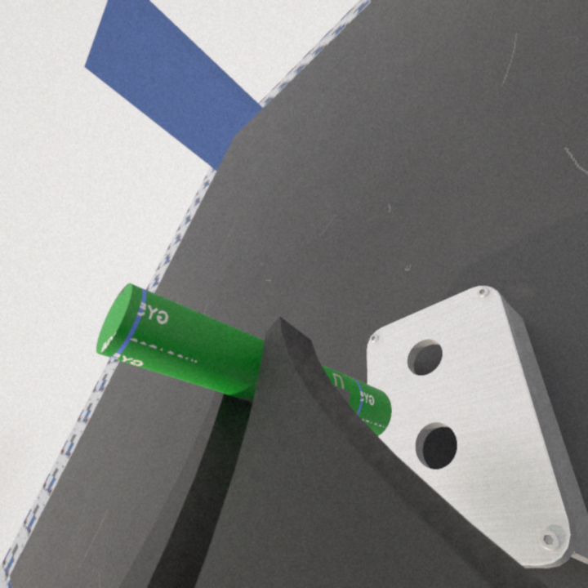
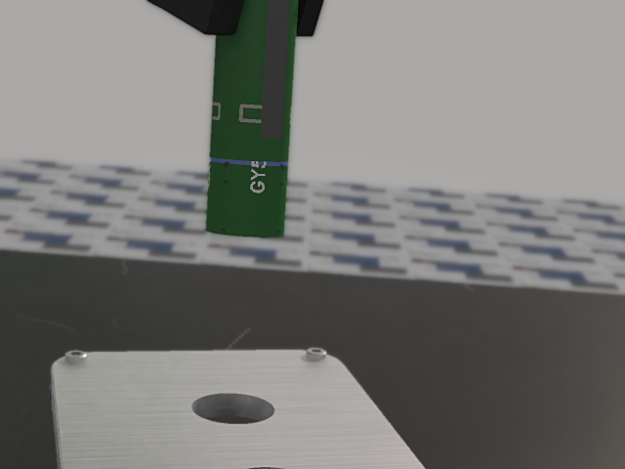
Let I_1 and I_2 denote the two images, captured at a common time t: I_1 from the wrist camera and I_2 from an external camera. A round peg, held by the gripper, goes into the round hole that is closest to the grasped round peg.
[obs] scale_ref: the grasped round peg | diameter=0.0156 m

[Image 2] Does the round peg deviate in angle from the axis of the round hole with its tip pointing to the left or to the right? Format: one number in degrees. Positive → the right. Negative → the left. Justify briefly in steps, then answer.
Tip at (244, 232)
30 mm back along its center line: (253, 79)
If it were straight, that would be at (254, 80)
The difference has a component of 0.8 px to the left
At about 5.19 px/mm, that's 0.8 / 5.19 = 0.2 mm
Its tail end leans asin(0.2 / 30) = 0° that way
=> 0
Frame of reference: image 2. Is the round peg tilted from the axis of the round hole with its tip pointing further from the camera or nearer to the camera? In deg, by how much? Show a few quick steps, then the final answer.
If it were straight, the round peg would be seen about 77° from end-on
It's seen about 83° from end-on
Its tail end leans 83 - 77 = 6° further from the camera, so its tip points nearer to the camera
=> nearer, 6°
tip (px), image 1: (371, 412)
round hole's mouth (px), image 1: (435, 445)
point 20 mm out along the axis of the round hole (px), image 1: (403, 427)
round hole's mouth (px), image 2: (233, 408)
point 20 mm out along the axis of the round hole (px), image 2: (238, 314)
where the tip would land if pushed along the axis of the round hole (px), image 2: (234, 406)
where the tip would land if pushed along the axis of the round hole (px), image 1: (434, 447)
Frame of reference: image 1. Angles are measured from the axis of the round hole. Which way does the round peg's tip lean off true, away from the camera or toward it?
Away
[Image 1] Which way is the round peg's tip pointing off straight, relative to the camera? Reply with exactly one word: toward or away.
away
